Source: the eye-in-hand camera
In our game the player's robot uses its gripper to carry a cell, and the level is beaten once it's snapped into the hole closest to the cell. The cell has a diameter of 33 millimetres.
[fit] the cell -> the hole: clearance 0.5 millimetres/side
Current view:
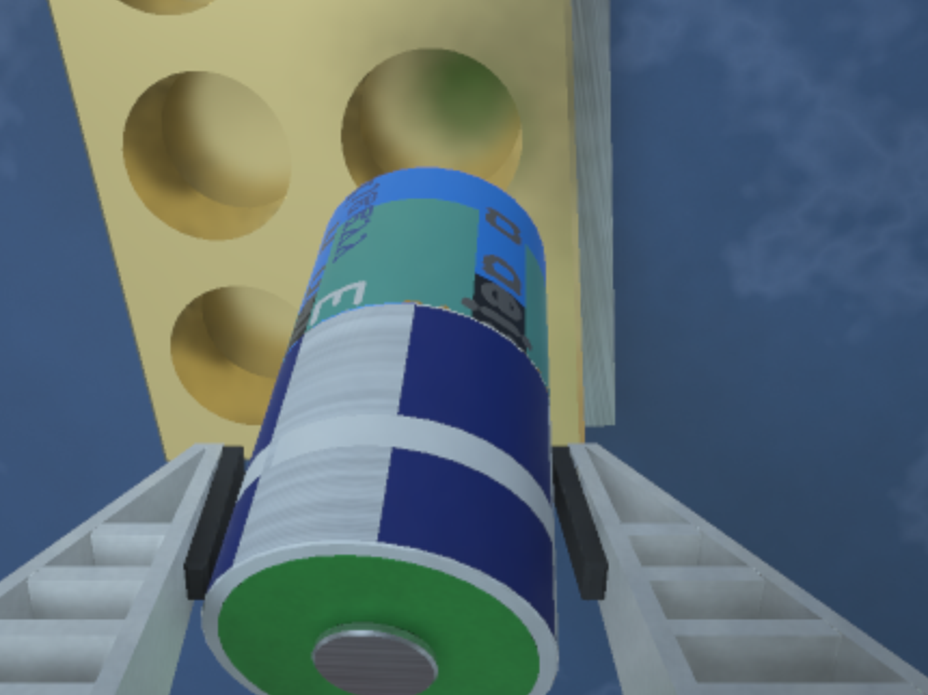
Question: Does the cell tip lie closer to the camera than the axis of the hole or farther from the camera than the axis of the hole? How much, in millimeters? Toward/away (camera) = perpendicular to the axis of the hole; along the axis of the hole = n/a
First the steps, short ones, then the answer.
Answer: Tip at [432, 263], hole at [430, 141]
Gap along the axis ≈ 39.7 mm
Pushed straight in, it lands at [449, 184]
Its miss has a component of 36.5 px farther from the camera
Scale that way ≈ 5.15 px/mm
Offset = 36.5 / 5.15 = 7.1 mm
=> 7.1 mm farther
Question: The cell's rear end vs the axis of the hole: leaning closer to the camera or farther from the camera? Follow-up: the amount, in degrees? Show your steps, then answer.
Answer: If it were straight, the cell would be seen about 23° from end-on
It's seen about 36° from end-on
Its rear end leans 36 - 23 = 13° farther from the camera, so its tip points closer to the camera
=> 13° farther
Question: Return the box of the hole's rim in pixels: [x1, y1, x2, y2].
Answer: [341, 48, 521, 226]
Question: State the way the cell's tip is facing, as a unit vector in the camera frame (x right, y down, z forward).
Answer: [0.12, -0.60, 0.79]
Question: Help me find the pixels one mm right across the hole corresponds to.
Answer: 5.4
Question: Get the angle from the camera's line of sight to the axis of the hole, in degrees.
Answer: 15
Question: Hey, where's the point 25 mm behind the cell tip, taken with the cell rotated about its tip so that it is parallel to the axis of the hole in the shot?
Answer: [414, 341]
